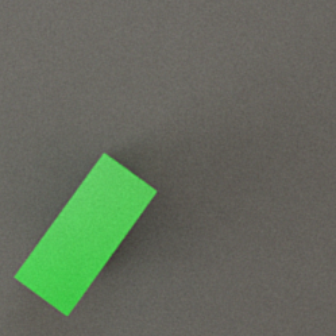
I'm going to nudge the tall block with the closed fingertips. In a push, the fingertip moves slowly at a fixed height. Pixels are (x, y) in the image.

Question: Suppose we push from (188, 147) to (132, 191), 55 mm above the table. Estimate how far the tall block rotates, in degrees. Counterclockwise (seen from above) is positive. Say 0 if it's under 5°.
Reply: 0
